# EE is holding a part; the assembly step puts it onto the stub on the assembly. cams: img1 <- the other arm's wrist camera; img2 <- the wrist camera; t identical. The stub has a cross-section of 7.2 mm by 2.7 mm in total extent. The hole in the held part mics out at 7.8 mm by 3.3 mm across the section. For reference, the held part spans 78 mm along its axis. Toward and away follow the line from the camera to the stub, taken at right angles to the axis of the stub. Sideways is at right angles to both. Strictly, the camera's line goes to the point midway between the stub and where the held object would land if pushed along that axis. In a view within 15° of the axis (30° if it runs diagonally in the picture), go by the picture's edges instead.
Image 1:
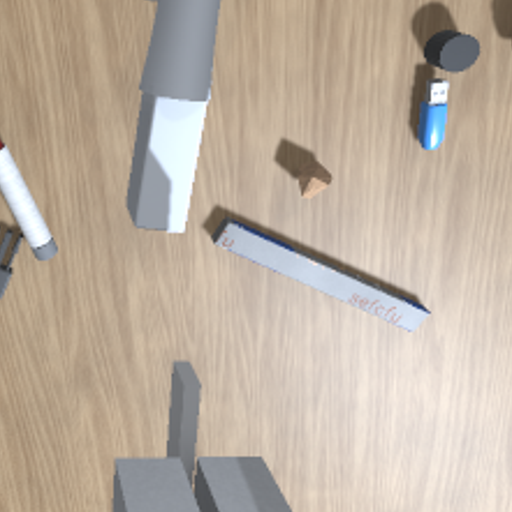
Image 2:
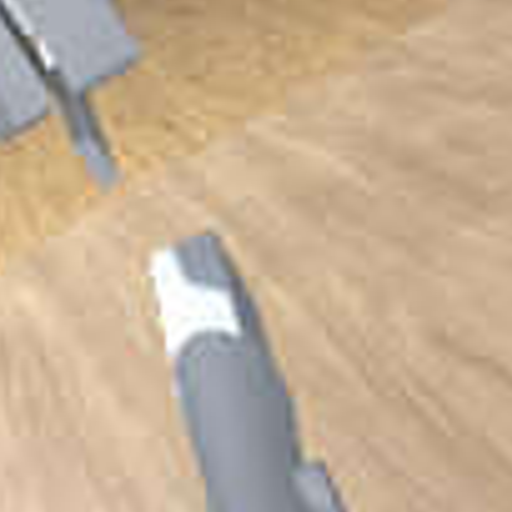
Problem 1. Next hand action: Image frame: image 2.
Tilt the part's back end 6 degrees to the right, pivoting on its leading end. Turn it 3 degrees anticlockwise, as seen from its back end. Move the part 0.0063 m to the left and 0.0057 m nearer to the camera. Then push it straight on.
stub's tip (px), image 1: [186, 372]
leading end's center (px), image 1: [153, 218]
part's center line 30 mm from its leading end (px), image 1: [184, 25]
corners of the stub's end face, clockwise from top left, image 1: [172, 360], [188, 360], [201, 385], [184, 385]
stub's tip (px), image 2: [97, 163]
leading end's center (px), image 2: [204, 282]
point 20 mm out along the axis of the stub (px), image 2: [126, 243]
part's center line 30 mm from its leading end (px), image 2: [252, 470]
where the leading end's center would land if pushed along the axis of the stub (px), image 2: [159, 182]
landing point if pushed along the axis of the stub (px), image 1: [145, 351]
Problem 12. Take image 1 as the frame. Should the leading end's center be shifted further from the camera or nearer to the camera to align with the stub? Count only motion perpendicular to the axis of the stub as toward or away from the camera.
nearer
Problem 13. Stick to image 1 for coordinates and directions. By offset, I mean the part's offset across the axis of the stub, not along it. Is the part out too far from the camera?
Yes
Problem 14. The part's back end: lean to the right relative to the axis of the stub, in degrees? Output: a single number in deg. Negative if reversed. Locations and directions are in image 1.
6
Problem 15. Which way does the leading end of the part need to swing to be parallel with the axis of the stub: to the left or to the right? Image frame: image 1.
right
